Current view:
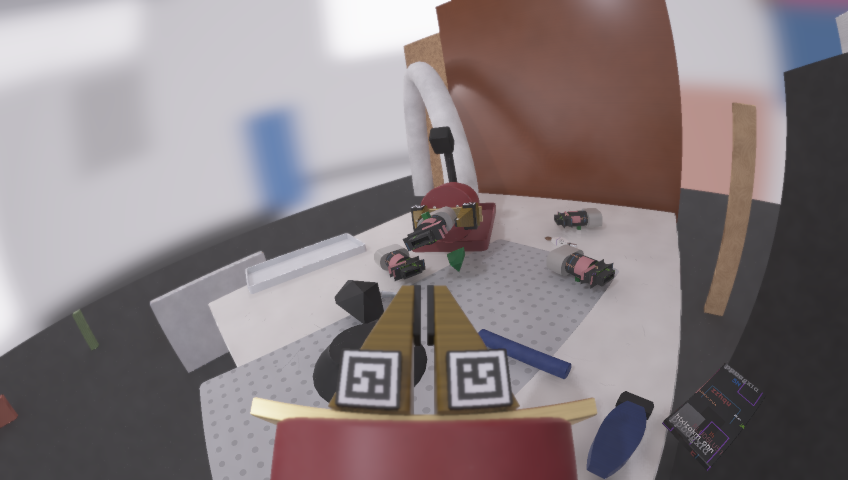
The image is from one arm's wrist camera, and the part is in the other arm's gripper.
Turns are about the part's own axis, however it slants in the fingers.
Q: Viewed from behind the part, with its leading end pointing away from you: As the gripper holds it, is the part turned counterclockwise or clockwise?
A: Clockwise
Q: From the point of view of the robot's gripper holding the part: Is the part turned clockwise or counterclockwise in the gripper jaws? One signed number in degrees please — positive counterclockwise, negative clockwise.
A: -20
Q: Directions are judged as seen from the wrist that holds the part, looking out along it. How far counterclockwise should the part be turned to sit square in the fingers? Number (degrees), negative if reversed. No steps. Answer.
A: 20
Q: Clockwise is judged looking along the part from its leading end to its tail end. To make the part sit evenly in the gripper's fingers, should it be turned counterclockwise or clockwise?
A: Clockwise
